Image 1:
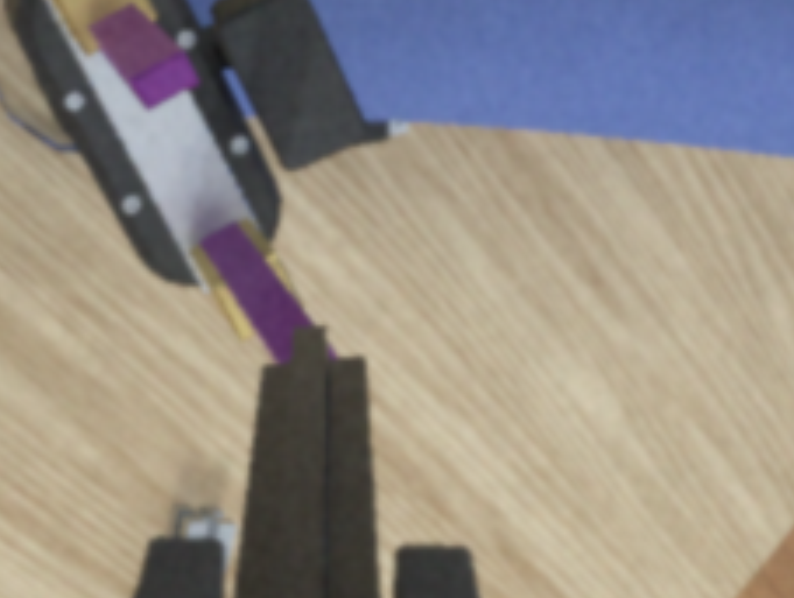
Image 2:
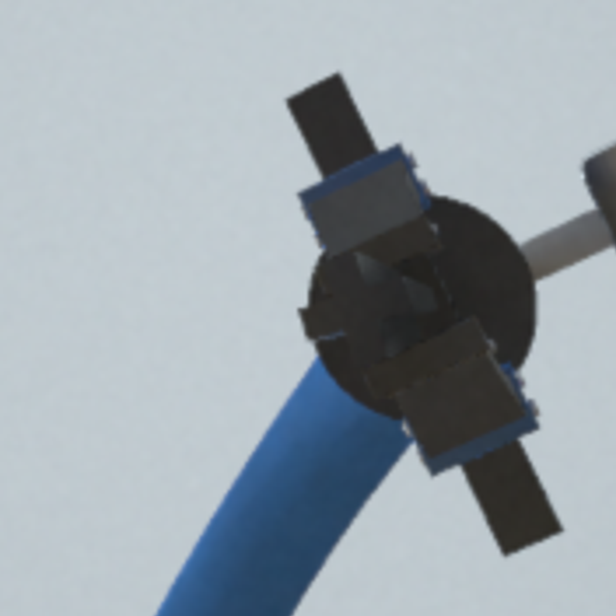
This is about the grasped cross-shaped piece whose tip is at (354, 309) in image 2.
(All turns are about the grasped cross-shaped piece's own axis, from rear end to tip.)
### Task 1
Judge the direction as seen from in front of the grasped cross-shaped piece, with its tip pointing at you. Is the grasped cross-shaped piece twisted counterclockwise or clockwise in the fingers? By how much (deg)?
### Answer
Clockwise, 7.8°
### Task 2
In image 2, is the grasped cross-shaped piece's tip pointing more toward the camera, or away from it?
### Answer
Toward
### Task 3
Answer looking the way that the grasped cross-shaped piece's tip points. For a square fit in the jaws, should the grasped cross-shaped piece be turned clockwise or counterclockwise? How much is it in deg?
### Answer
Clockwise, 7.8°
